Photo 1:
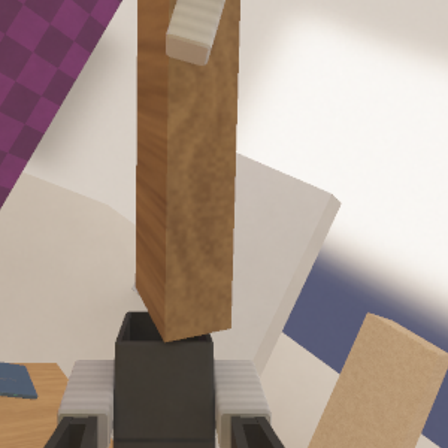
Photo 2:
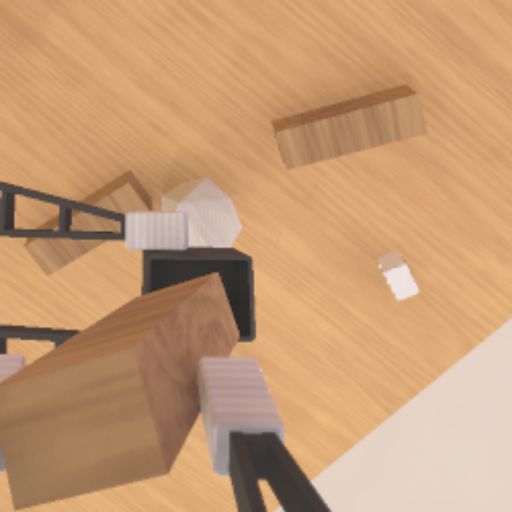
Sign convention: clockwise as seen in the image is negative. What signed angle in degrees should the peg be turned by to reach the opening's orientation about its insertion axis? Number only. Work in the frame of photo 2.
-19
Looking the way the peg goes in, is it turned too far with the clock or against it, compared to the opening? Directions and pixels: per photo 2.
Against it
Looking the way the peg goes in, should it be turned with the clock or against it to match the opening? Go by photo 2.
With it
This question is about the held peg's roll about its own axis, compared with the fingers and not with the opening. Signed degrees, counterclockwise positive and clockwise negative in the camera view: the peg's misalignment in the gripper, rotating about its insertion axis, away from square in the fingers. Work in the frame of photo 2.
19°
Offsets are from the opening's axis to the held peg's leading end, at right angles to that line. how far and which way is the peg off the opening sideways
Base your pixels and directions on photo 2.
4.8 mm left
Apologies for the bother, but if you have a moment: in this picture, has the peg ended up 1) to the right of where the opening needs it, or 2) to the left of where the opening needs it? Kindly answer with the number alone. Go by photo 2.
2
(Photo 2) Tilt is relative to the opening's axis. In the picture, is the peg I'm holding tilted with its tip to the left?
No
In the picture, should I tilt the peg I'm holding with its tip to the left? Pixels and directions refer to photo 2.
Yes
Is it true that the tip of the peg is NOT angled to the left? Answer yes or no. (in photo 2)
yes
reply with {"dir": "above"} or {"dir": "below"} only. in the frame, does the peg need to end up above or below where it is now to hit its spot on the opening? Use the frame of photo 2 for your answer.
{"dir": "above"}
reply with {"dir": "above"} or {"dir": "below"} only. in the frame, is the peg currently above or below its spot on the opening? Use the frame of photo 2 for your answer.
{"dir": "below"}
